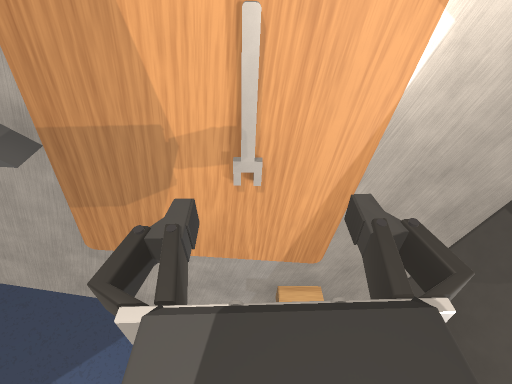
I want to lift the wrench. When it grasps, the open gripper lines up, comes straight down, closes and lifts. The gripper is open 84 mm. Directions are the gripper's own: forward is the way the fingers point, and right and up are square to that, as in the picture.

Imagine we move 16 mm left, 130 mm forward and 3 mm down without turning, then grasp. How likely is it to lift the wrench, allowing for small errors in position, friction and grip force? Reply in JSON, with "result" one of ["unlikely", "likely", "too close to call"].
{"result": "likely"}
